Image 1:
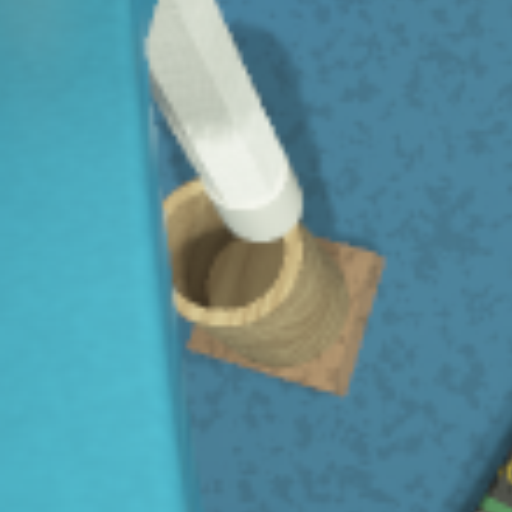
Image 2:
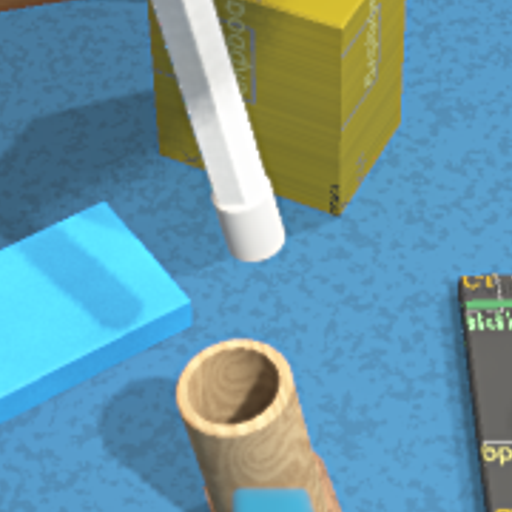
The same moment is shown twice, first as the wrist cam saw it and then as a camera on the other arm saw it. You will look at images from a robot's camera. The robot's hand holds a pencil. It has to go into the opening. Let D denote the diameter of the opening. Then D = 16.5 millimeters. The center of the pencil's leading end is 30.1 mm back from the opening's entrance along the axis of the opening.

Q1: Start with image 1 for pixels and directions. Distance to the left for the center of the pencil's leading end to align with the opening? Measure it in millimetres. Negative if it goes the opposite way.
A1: 10.9
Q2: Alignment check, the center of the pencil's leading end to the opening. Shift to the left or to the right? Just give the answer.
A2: Left
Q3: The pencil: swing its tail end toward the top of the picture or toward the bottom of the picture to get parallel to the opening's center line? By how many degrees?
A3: 7° down
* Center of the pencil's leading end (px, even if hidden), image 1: (262, 205)
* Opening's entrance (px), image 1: (221, 248)
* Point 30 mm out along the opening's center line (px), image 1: (168, 199)
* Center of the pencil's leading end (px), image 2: (257, 245)
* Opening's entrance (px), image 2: (233, 385)
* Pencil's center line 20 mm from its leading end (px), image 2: (229, 154)
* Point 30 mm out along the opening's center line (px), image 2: (199, 276)
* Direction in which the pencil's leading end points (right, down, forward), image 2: [0.24, 0.76, 0.61]
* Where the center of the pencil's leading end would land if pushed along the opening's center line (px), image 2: (287, 355)
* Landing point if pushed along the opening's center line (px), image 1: (306, 254)
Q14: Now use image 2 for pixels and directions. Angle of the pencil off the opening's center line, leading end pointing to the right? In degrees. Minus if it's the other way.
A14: 1
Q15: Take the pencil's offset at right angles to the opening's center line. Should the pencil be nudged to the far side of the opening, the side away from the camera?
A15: No
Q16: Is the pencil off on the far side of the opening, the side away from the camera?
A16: Yes
